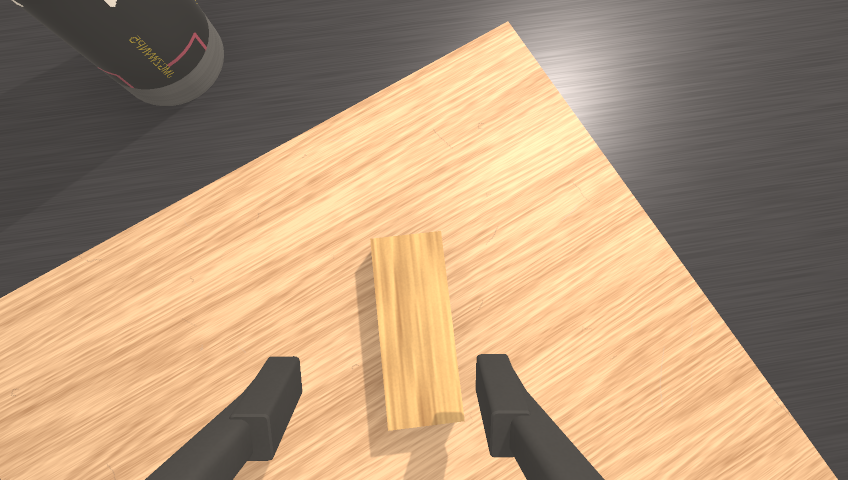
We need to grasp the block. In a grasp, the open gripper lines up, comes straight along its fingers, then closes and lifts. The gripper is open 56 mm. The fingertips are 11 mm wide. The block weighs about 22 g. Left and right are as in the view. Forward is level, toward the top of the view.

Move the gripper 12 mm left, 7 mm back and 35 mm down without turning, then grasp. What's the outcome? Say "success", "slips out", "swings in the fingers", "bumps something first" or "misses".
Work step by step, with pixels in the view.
Open fingertips: (294, 381) and (434, 379)
Their height above the table: 9 mm
Way in: a finger hits the block at (458, 413).
Answer: bumps something first
